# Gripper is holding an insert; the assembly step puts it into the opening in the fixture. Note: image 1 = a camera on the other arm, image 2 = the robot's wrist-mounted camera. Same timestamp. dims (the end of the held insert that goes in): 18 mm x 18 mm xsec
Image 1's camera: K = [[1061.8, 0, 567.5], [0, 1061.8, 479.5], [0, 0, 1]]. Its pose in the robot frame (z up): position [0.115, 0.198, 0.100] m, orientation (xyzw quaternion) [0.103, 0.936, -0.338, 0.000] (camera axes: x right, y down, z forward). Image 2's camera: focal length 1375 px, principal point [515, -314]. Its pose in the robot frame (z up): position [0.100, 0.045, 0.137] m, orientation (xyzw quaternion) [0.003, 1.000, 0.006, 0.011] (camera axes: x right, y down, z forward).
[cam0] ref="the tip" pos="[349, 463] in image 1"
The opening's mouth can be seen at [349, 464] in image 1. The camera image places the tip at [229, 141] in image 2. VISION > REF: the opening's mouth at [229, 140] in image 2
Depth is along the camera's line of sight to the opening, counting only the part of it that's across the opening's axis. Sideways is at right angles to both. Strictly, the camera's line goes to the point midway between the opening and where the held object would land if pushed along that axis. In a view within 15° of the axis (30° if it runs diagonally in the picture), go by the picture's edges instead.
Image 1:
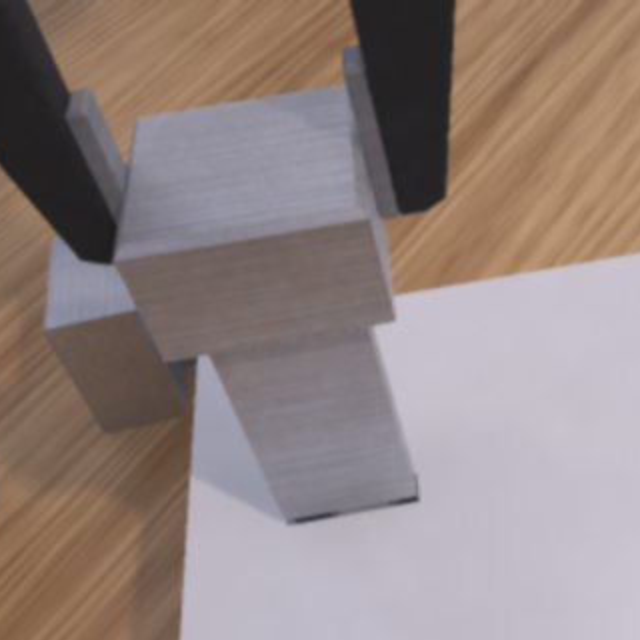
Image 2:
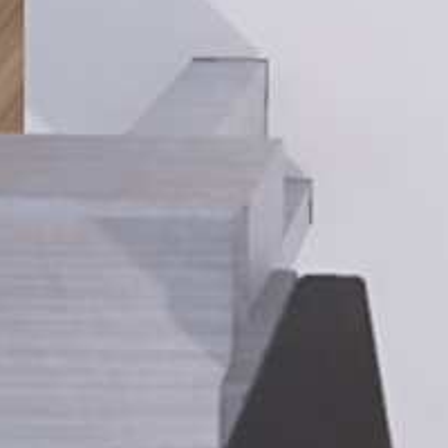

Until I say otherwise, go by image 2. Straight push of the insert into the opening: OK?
Yes. It's lined up and straight, so push it straight in.
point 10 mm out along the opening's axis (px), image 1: [332, 415]
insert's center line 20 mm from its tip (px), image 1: [313, 361]
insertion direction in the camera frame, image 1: [0.07, 0.63, 0.77]
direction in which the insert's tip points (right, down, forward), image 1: [0.07, 0.63, 0.77]
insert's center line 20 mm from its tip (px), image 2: [180, 213]
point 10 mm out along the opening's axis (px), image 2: [207, 174]
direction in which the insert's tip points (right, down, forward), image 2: [0.02, -0.01, 1.00]
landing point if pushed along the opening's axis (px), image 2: [229, 140]
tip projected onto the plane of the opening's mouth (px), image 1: [349, 464]
